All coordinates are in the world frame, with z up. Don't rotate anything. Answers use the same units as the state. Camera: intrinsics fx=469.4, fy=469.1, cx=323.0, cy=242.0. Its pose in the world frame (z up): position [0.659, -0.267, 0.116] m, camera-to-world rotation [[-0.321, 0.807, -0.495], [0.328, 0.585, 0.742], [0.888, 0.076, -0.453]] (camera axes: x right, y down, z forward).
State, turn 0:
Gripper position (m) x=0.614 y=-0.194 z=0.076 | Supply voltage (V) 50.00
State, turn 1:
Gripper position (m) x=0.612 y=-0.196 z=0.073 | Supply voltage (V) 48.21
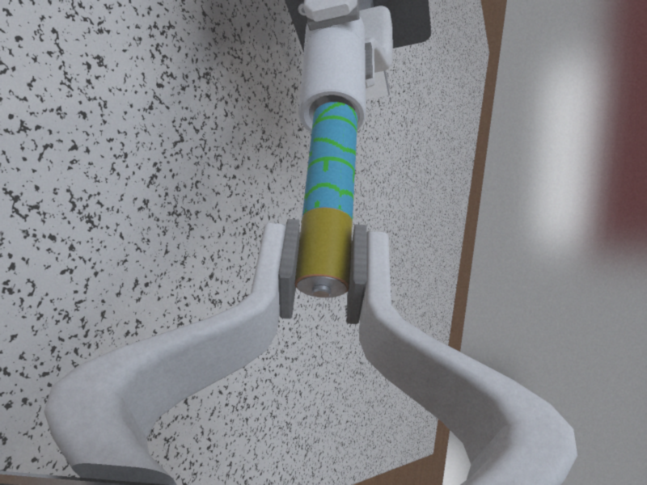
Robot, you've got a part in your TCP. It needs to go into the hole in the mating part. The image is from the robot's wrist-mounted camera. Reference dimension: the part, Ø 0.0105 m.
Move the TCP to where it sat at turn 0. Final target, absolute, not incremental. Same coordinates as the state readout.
x=0.614 y=-0.194 z=0.076
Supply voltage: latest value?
48.21 V
